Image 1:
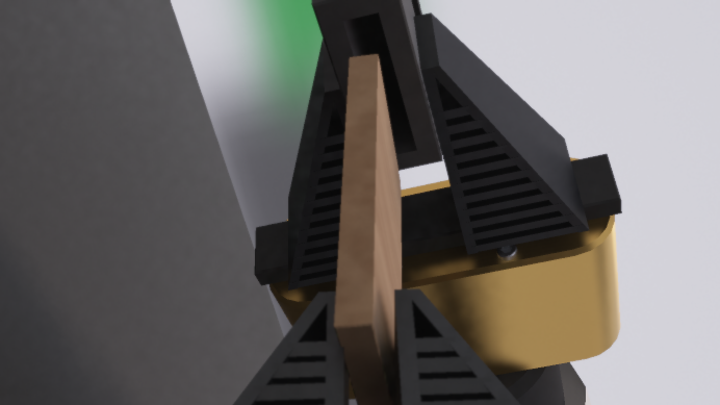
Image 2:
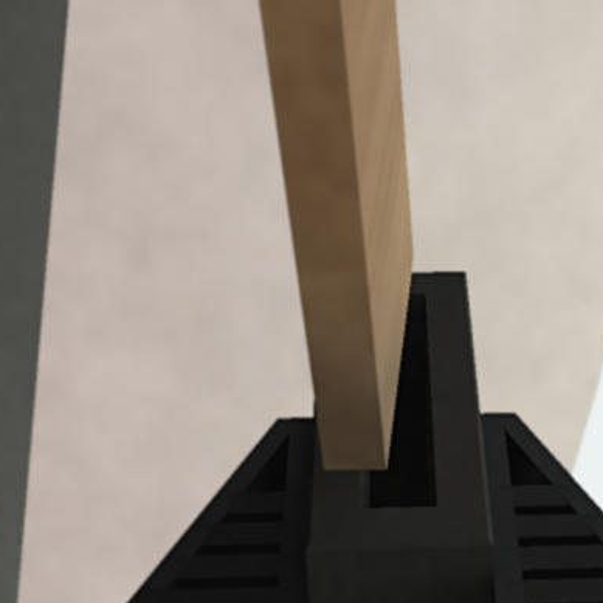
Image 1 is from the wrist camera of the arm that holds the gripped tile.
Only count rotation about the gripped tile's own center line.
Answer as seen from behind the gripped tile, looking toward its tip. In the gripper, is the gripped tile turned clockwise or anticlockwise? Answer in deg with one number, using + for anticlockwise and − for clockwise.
7.8
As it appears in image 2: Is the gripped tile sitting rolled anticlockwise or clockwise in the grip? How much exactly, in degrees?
7.8° anticlockwise
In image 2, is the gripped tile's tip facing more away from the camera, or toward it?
away
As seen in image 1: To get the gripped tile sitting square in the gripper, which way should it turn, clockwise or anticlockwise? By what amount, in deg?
7.8° clockwise
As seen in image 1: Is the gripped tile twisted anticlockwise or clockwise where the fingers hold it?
anticlockwise
